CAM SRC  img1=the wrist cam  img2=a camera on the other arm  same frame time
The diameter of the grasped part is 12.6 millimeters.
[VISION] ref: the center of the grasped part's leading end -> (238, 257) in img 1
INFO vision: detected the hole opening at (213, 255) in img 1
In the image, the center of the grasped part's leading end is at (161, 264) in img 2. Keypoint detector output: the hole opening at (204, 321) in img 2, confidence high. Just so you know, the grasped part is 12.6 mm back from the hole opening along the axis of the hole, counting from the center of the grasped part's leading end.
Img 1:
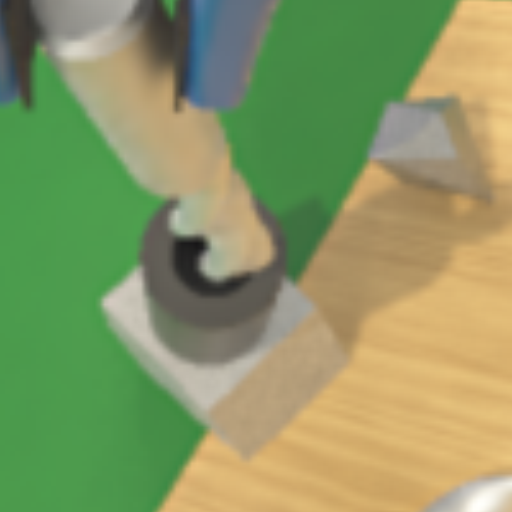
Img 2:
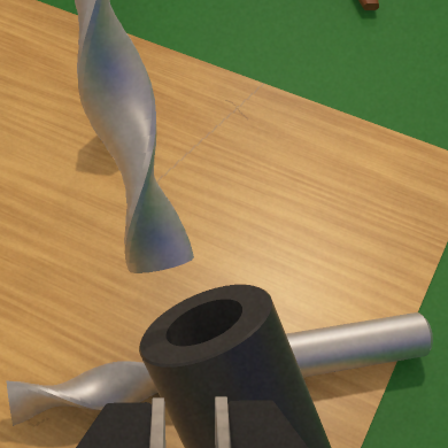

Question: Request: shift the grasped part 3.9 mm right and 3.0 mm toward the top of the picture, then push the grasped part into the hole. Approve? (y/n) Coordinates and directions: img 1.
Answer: No. That move goes the wrong way. Swing the grasped part's rear end 9 degrees right, pivoting on its leading end. Move the grasped part 3.9 mm left and 3.0 mm toward the top of the picture. Then guide it straight in.
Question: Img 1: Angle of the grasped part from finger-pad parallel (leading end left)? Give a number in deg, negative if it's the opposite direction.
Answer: -11
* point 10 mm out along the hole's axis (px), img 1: (214, 243)
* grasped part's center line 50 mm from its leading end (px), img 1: (194, 181)
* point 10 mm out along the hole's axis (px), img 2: (184, 276)
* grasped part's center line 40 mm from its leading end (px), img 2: (106, 54)
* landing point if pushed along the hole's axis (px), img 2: (186, 320)
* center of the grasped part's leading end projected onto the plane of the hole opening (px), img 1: (235, 271)
